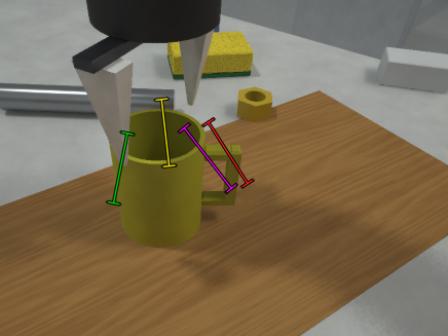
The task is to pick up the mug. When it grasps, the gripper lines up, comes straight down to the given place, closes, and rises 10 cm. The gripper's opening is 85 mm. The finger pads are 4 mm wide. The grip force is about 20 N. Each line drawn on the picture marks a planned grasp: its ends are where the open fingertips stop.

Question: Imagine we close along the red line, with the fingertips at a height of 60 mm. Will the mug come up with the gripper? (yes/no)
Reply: yes
